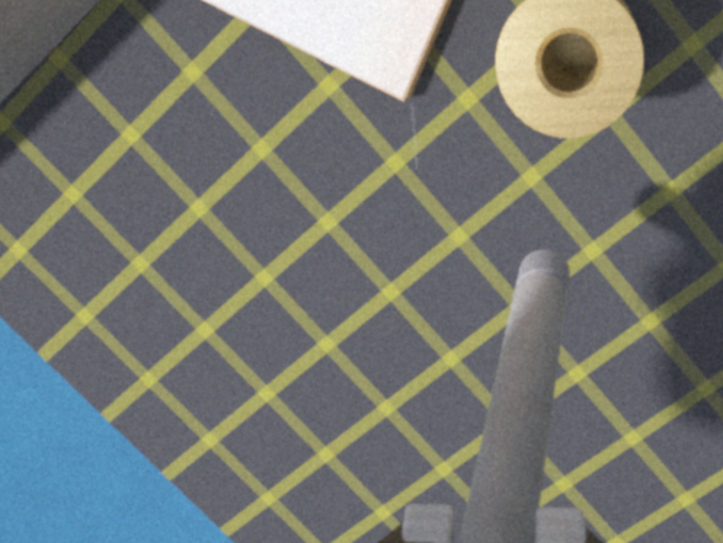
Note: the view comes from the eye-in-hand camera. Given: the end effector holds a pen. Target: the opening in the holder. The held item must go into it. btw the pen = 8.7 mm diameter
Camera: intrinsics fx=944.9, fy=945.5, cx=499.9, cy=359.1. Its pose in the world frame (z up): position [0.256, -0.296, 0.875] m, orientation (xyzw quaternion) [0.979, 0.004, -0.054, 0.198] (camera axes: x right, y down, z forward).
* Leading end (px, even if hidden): (545, 269)
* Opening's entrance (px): (569, 63)
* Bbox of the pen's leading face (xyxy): [526, 252, 564, 286]
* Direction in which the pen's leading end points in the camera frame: [0.12, -0.55, 0.82]
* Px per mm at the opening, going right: 6.1
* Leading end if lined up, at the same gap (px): (567, 67)
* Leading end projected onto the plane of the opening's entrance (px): (547, 259)
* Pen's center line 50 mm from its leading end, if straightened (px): (520, 390)
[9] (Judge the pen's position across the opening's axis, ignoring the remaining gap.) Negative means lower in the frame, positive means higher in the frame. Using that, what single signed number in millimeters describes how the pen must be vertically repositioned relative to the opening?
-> +34 mm
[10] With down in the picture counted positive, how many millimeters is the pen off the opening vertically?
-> 34 mm
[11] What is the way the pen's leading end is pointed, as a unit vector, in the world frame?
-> [0.02, 0.19, -0.98]
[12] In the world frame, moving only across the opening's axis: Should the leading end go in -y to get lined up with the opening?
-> No
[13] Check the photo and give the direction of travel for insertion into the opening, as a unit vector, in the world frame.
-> [0.00, 0.00, -1.00]
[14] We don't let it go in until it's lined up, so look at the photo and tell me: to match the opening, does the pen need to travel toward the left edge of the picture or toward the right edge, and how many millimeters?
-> Toward the right edge, 3 mm
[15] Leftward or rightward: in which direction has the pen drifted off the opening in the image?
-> Leftward
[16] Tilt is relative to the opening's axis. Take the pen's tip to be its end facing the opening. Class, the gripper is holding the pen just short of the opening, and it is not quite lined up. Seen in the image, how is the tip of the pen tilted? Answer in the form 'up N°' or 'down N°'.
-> up 11°
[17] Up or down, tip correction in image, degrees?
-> Down 11°
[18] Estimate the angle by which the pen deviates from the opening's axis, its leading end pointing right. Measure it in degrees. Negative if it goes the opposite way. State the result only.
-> 1
